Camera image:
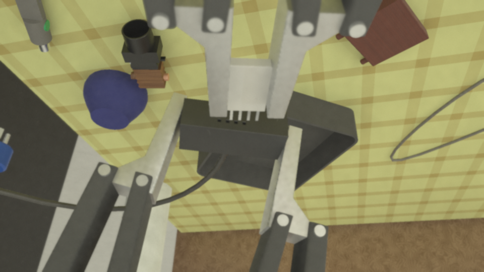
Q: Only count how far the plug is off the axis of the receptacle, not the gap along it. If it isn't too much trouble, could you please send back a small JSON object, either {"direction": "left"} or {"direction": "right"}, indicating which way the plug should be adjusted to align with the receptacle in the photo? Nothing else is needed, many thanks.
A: {"direction": "left"}
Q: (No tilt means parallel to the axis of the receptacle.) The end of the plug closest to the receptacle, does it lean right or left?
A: It leans right.
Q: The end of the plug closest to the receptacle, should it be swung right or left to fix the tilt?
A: It should be swung left.
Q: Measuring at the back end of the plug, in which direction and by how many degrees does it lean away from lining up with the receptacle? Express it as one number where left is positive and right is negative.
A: +5°
